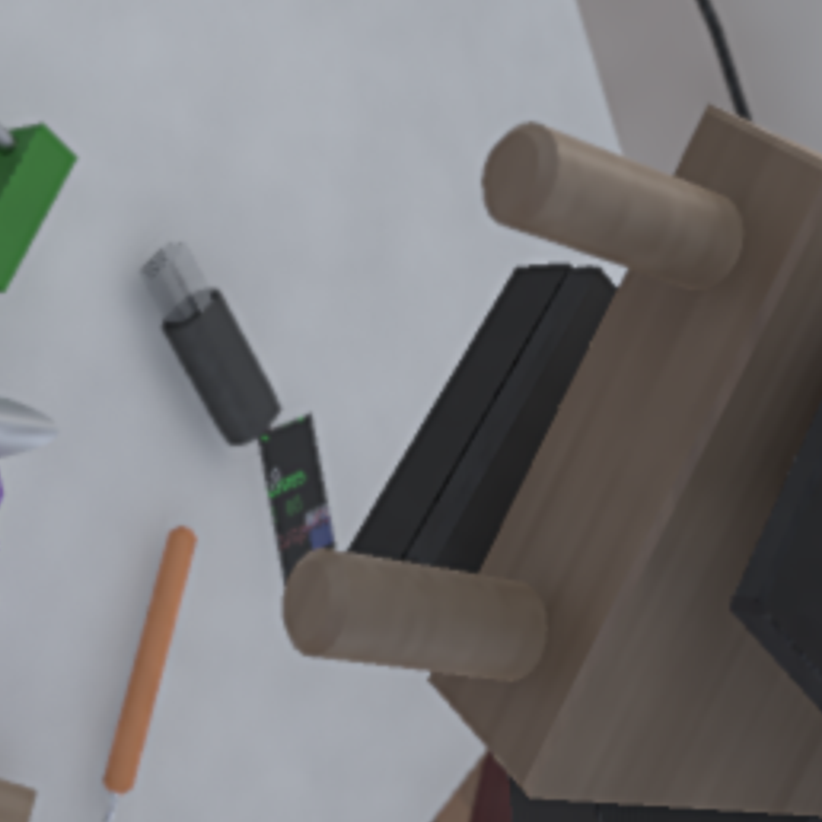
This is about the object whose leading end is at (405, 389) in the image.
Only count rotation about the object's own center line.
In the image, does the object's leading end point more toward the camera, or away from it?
Toward
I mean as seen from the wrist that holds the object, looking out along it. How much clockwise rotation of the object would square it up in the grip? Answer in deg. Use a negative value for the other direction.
27
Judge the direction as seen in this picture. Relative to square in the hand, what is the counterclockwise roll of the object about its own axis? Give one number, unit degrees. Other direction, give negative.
-27
